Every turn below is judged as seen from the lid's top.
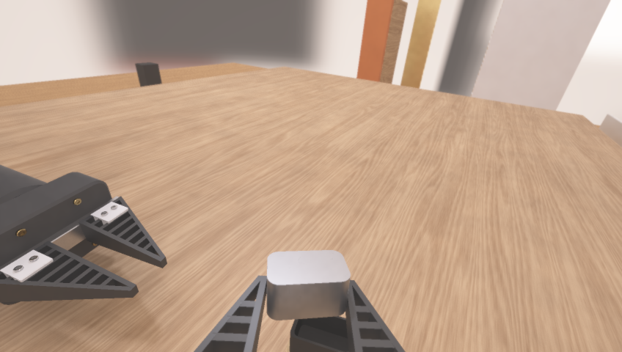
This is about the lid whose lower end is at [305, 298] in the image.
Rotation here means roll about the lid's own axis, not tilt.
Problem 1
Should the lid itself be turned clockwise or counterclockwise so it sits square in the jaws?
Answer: Clockwise

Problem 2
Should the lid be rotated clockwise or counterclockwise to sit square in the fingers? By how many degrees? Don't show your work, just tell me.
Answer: Clockwise, 8 deg
